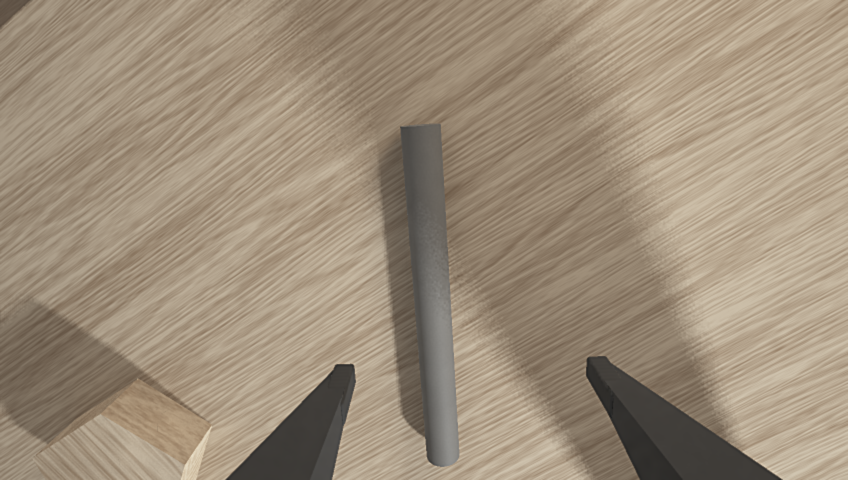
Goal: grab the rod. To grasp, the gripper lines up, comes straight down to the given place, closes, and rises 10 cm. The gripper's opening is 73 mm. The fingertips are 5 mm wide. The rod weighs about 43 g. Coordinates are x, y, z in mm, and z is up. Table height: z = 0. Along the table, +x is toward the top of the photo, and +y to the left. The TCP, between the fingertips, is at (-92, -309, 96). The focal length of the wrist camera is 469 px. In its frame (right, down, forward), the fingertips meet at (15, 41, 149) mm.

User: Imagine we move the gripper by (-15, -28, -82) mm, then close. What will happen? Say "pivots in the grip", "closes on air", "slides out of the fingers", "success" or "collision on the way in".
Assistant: collision on the way in

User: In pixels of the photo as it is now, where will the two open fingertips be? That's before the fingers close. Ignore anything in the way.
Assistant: (438, 308) and (586, 304)

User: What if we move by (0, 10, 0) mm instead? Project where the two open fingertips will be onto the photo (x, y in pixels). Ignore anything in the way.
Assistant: (325, 373) and (555, 366)

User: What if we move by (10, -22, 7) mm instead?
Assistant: (425, 357) and (672, 349)
